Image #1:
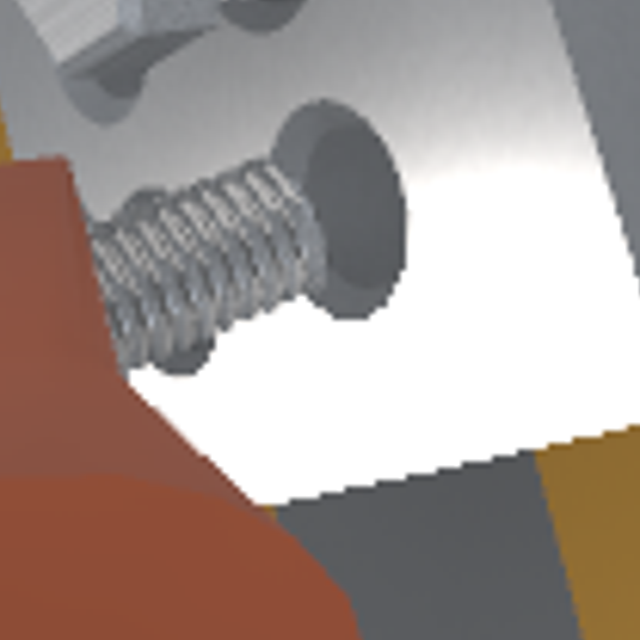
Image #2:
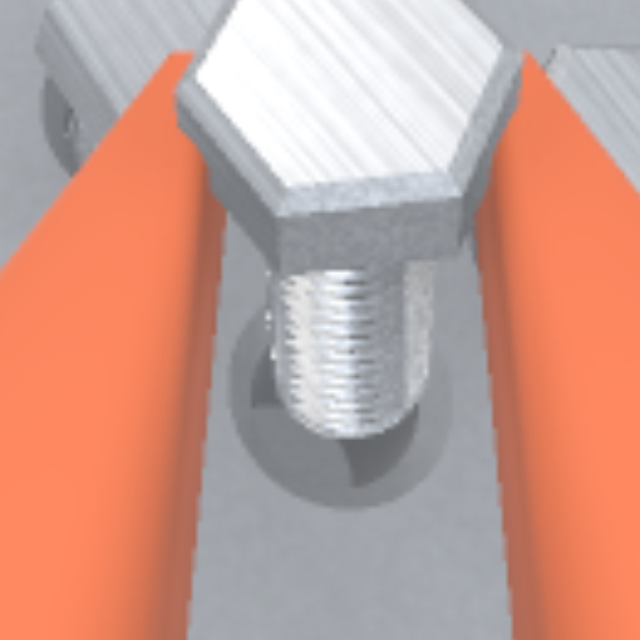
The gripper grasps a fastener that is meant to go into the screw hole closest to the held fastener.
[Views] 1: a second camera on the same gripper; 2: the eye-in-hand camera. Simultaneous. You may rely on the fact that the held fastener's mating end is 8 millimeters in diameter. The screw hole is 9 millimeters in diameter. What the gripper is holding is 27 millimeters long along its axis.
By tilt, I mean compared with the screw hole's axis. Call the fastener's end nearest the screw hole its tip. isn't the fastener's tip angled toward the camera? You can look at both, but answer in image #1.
yes
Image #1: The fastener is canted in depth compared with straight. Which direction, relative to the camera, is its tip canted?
Toward the camera
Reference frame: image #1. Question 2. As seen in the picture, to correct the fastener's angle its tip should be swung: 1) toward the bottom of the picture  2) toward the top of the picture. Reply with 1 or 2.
1
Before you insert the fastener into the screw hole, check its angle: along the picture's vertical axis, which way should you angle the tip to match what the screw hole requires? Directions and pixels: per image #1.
Down
